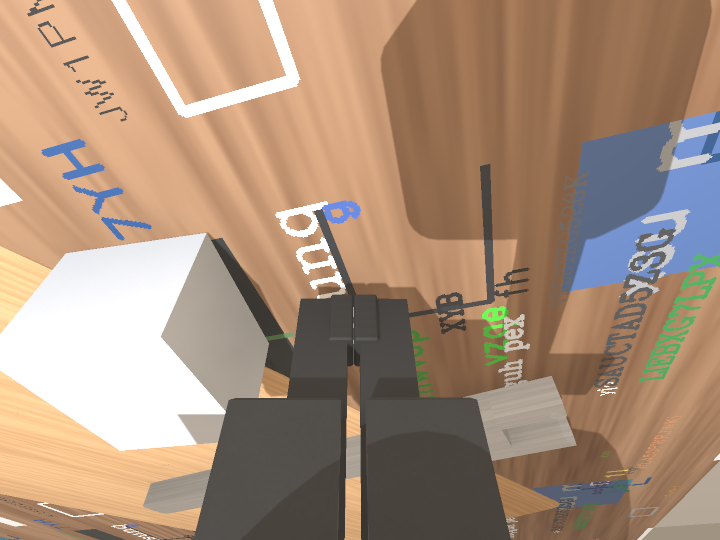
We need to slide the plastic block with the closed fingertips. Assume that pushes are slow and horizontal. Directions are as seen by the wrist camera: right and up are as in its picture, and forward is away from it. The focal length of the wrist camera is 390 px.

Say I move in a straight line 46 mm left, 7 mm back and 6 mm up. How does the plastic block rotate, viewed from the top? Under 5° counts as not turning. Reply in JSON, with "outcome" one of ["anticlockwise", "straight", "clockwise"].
{"outcome": "anticlockwise"}

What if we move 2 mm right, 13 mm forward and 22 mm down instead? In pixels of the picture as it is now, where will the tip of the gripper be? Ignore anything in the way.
(362, 374)
